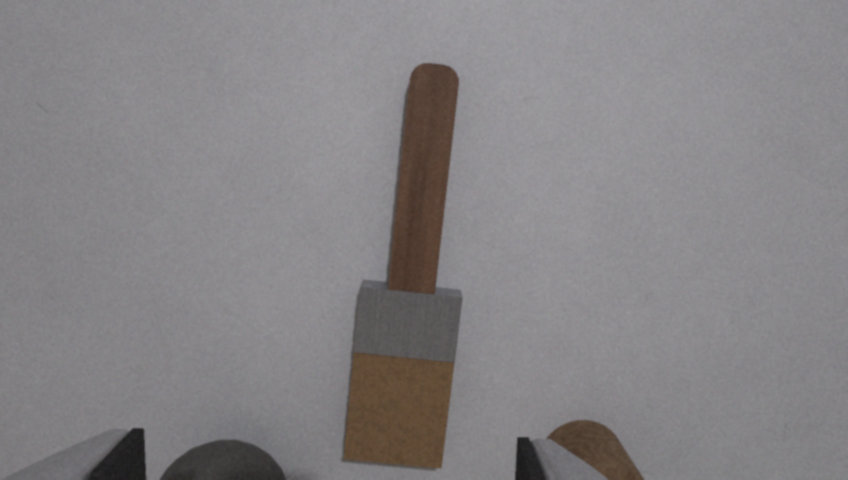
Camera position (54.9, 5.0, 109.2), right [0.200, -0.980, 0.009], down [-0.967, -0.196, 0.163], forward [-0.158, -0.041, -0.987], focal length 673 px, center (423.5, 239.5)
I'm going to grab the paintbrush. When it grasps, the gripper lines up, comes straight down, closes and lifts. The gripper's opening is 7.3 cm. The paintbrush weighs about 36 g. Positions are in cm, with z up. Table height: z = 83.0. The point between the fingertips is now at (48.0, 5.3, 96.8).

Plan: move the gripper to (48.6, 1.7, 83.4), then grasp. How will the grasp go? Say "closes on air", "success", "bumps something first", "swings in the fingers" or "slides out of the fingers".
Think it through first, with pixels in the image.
Open fingertips: (374, 301) and (559, 306)
Their height above the table: 0.4 cm
Way in: a finger hits the paintbrush at (367, 327).
Answer: bumps something first

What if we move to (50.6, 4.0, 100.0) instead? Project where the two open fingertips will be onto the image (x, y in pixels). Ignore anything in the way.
(176, 431) and (677, 442)
